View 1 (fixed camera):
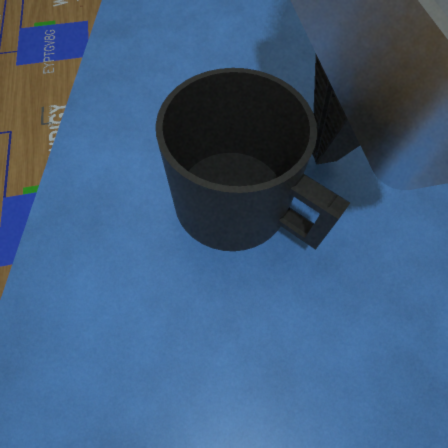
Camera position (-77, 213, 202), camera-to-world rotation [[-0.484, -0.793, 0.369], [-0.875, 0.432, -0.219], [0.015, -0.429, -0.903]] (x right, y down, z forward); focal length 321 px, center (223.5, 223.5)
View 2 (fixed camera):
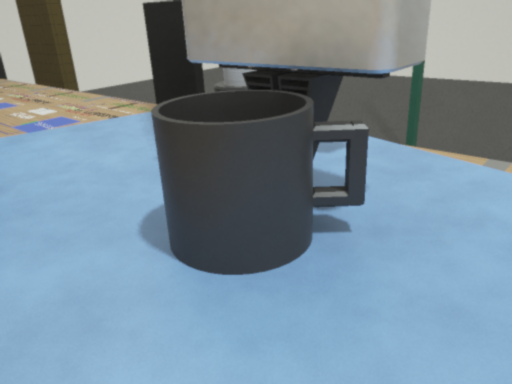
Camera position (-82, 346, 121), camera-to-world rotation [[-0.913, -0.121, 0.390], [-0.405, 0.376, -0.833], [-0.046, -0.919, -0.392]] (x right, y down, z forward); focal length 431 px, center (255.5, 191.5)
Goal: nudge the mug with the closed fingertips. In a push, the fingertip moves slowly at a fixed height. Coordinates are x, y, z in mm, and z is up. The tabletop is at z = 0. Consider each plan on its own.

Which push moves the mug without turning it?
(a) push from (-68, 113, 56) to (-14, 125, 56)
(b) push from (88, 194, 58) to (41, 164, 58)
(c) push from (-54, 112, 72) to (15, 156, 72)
(b)
